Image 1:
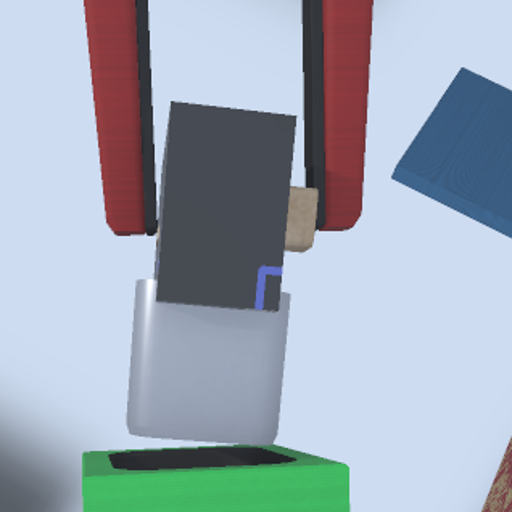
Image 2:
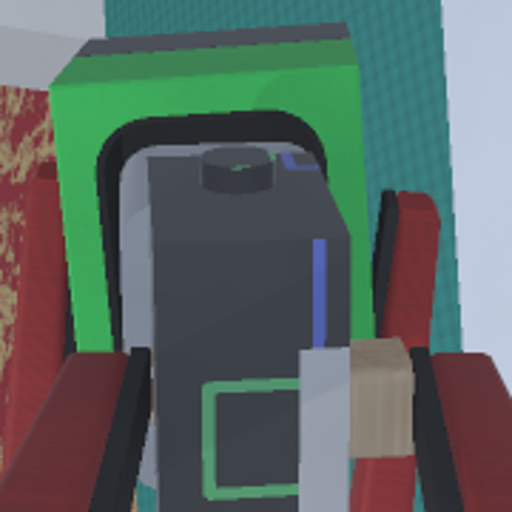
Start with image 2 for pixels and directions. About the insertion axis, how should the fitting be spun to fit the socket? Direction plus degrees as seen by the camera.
CCW 4°

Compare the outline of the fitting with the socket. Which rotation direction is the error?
Clockwise

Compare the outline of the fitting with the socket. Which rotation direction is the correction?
Counterclockwise

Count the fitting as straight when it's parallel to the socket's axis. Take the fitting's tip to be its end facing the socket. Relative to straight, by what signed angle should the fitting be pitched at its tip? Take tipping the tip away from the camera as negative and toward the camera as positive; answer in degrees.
-2°

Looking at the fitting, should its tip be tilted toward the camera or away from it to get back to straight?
away

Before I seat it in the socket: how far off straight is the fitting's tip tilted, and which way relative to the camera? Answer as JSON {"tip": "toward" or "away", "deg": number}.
{"tip": "toward", "deg": 2}

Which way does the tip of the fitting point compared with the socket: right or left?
Left

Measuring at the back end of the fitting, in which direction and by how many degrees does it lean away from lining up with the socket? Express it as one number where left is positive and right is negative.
-7°

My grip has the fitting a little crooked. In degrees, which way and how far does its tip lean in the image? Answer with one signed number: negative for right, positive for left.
7°
